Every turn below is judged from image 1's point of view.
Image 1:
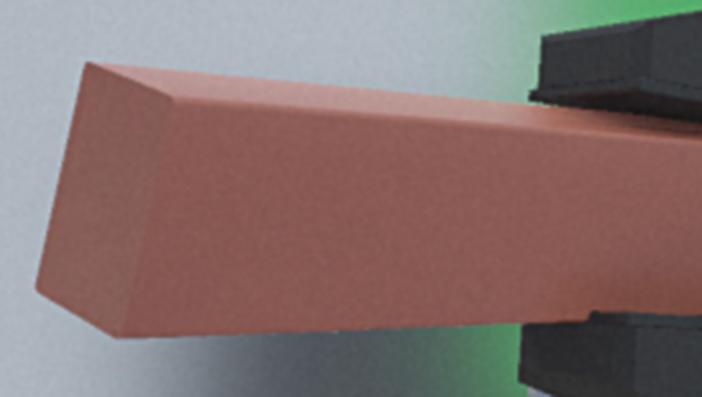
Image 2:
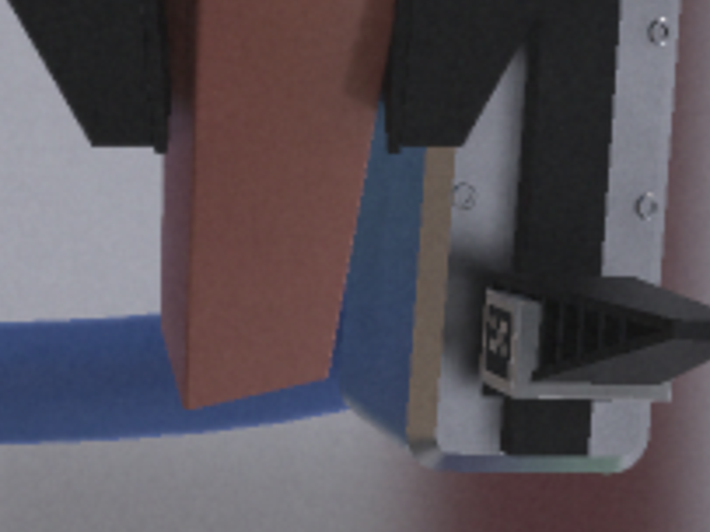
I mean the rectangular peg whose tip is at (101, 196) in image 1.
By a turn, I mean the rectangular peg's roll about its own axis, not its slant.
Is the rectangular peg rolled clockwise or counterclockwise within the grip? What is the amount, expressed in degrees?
clockwise, 16°
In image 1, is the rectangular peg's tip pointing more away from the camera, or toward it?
toward
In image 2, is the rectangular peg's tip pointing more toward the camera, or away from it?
away
